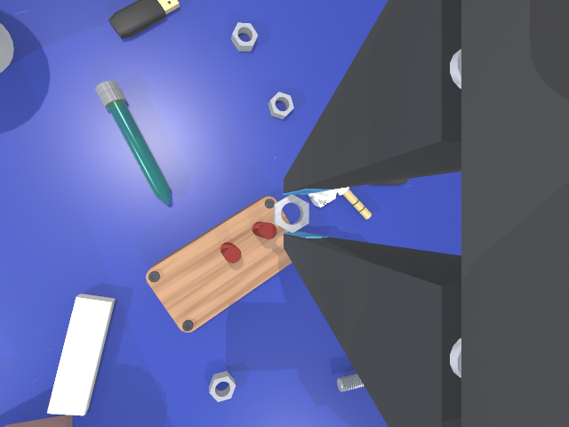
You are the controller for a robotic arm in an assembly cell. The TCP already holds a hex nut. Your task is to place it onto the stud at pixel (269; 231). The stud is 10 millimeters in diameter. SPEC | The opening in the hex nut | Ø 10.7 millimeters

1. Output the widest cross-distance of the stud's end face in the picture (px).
16 px
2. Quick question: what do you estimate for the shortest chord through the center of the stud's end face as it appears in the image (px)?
16 px
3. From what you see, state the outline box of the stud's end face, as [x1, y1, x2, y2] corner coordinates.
[261, 223, 277, 239]
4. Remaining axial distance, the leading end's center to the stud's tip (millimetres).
Hard to tell when looking along the axis: roughly 18 to 38 mm. A look from the side would help.
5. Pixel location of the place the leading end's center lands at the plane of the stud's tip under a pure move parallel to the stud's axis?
(273, 213)
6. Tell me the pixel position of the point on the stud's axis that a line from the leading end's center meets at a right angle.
(285, 234)
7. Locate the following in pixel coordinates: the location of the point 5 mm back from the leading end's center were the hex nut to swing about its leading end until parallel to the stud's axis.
(292, 213)
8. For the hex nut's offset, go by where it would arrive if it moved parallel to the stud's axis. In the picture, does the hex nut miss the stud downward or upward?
It misses upward in the picture.
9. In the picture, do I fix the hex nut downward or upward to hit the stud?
Fix it downward in the picture.
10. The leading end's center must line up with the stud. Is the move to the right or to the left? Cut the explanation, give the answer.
left
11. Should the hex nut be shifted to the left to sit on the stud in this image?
Yes
